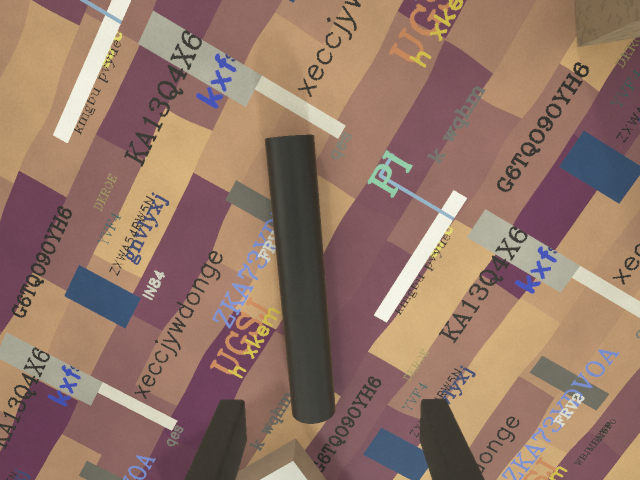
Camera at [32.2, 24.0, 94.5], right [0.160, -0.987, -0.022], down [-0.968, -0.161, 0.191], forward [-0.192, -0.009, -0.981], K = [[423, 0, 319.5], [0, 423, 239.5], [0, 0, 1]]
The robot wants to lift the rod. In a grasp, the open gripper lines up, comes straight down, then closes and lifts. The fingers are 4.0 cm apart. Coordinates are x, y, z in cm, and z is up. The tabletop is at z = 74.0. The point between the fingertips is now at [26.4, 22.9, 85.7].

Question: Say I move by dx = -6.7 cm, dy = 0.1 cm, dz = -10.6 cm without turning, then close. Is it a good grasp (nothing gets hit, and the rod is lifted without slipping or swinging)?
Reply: Yes
